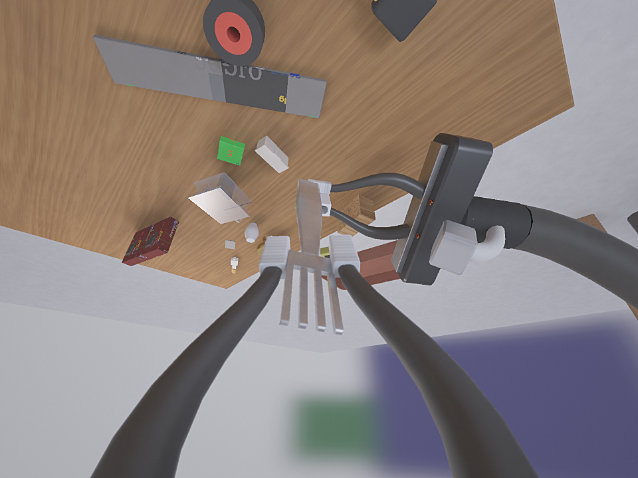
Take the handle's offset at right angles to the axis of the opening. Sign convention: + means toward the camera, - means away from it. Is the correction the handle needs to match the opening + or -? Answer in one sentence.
The correction is -.
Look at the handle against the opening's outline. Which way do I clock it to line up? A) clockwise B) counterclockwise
B
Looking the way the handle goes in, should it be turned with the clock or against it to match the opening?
Against it
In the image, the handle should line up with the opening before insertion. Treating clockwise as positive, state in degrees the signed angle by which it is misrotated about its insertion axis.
+8°
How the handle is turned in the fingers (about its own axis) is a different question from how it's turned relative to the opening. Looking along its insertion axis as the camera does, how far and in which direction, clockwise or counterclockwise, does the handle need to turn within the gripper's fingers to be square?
It needs to turn 16° counterclockwise in the fingers.
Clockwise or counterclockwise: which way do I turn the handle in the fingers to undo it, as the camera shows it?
counterclockwise
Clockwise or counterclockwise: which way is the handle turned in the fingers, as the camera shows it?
clockwise
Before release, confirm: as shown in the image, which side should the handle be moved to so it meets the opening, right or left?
Right
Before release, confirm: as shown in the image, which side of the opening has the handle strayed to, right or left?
Left
